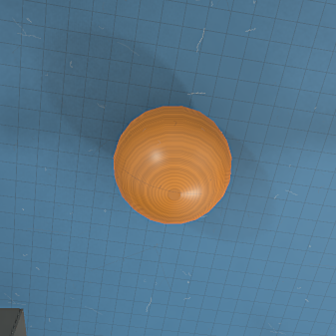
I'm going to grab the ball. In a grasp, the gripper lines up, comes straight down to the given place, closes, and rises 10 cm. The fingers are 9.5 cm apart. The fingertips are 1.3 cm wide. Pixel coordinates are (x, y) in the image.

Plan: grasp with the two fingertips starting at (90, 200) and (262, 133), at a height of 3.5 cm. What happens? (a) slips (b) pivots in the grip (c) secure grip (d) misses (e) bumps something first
c
